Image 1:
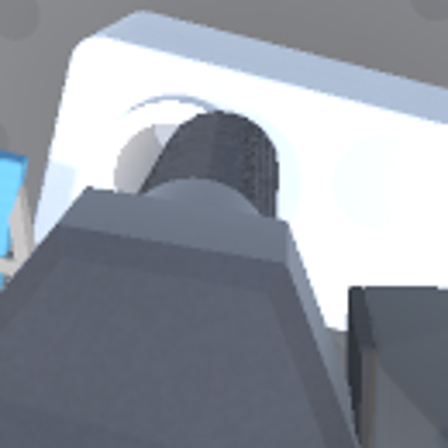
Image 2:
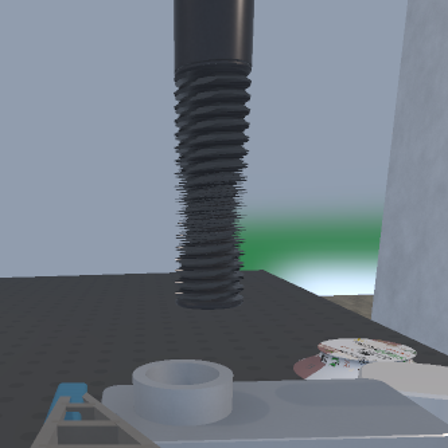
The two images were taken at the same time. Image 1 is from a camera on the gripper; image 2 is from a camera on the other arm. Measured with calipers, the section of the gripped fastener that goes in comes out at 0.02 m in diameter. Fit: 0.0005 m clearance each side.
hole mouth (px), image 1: (170, 178)
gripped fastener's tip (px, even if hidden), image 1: (220, 166)
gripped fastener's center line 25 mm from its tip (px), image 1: (211, 197)
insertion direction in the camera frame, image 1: [-0.01, -0.19, 0.98]
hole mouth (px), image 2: (182, 373)
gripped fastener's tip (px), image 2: (208, 303)
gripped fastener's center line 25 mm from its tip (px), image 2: (210, 213)
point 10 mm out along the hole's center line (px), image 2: (182, 339)
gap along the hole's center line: 18 mm
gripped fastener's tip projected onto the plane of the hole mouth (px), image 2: (207, 364)
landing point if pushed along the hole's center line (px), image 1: (225, 148)
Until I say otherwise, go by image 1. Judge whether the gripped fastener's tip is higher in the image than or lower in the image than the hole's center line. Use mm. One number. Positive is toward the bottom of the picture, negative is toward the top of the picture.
-6
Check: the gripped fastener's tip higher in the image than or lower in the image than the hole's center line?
higher
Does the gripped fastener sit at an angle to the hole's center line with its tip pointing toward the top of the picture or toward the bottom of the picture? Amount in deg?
0 degrees
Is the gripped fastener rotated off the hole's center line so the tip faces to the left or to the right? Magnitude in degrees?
0 degrees
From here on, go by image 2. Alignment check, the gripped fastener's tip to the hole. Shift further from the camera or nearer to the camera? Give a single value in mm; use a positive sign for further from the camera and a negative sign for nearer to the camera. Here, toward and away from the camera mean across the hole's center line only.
-9
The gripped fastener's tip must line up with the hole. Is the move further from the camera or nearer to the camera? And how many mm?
9 mm nearer
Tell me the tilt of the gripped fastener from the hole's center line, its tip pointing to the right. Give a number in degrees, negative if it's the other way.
0
